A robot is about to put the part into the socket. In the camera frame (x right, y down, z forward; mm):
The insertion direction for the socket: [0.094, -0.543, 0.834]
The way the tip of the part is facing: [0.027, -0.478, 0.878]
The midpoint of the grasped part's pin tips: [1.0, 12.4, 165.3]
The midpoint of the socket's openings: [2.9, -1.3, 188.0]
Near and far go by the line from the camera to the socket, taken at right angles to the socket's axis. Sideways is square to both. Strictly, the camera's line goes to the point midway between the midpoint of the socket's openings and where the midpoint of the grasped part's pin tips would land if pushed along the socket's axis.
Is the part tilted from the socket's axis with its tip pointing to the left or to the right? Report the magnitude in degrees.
3 degrees left
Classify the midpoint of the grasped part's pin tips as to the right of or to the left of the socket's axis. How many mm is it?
0.5 mm right
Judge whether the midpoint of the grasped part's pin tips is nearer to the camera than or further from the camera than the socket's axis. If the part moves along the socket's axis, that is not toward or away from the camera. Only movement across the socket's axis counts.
Nearer
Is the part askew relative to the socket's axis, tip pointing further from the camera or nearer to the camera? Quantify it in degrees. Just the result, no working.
5 degrees further
